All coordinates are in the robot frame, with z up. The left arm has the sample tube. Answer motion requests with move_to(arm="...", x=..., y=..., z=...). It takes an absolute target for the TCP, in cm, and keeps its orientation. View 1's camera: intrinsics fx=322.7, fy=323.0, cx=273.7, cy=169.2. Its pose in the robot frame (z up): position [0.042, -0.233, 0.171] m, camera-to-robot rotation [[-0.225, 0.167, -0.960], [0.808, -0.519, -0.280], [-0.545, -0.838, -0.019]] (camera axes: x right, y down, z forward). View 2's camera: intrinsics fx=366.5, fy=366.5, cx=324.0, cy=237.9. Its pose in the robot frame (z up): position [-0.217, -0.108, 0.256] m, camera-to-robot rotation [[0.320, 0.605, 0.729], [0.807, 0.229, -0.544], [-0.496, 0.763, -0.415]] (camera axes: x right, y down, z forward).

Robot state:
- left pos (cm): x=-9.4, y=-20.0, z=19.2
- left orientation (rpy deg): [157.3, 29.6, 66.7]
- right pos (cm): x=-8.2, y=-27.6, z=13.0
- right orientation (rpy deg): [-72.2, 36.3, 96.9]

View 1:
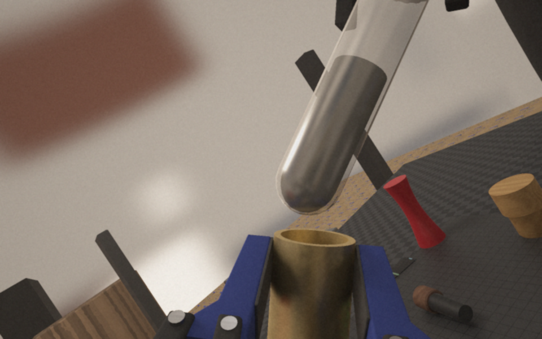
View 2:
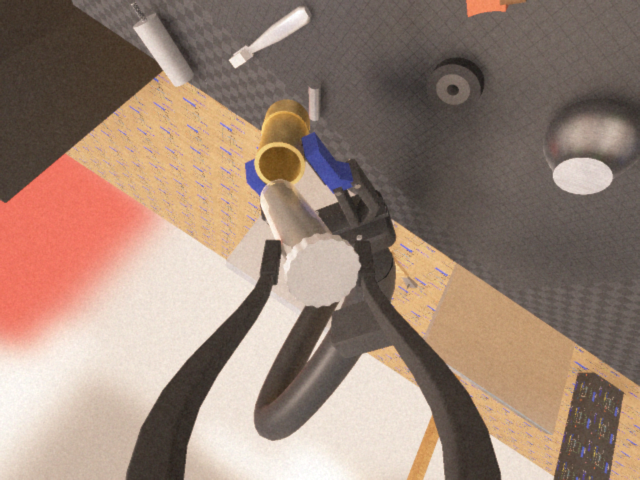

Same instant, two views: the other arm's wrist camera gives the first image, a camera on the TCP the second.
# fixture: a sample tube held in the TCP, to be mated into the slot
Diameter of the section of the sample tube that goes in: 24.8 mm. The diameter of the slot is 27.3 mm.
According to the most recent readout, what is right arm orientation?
[-72.2, 36.3, 96.9]
